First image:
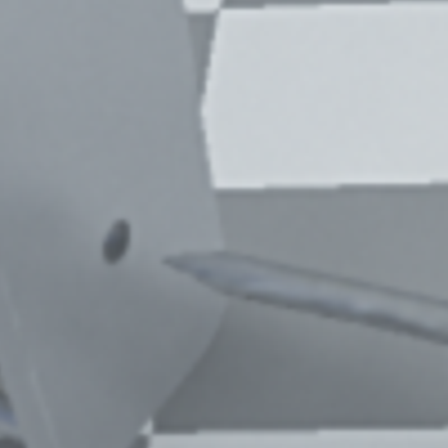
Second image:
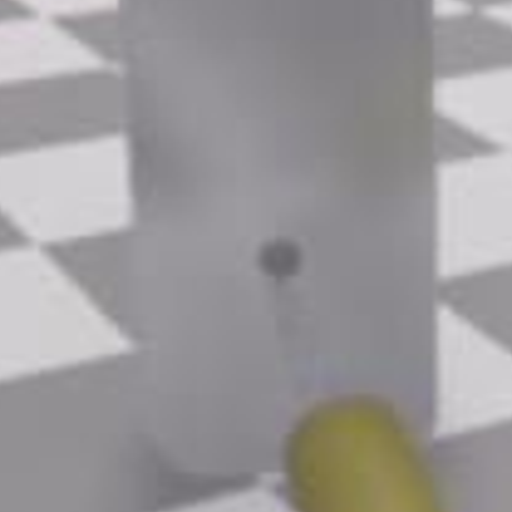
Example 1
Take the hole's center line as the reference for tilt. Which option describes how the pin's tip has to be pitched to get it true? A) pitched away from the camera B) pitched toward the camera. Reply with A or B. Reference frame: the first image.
A
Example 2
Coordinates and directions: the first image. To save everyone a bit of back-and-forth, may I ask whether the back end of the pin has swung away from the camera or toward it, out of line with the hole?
Away
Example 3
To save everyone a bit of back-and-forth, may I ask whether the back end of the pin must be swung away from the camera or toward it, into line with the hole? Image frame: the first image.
Toward
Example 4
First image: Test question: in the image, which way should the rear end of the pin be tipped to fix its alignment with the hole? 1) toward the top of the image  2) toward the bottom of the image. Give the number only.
2
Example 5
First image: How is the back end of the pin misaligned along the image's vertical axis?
Tilted up
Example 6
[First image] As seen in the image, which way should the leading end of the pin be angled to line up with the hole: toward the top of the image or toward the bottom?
top
